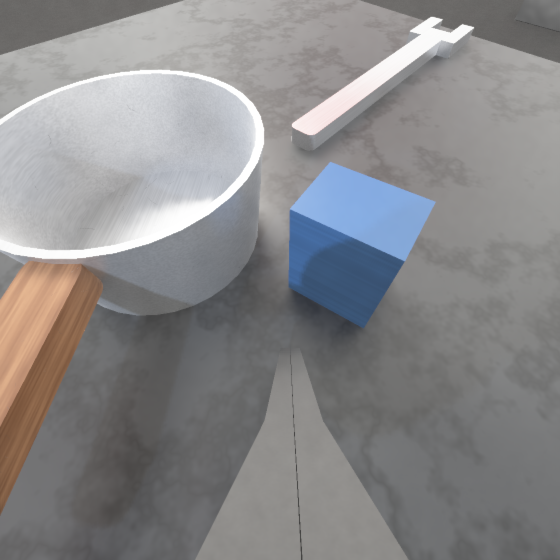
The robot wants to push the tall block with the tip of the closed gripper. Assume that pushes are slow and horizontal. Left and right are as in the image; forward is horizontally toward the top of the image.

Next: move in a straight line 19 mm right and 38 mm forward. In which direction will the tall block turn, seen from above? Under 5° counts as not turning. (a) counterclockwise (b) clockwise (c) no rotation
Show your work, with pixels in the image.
The push goes from (290, 357) to (323, 287).
In the image, it goes mostly up.
The center of mass is at (348, 252). Projected to the push's height, it's at (340, 277).
The push's line passes left of the center of mass.
Pushing up, left of the center of mass, turns it clockwise.
Answer: b

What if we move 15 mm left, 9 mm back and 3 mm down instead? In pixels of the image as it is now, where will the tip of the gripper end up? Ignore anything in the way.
(259, 379)
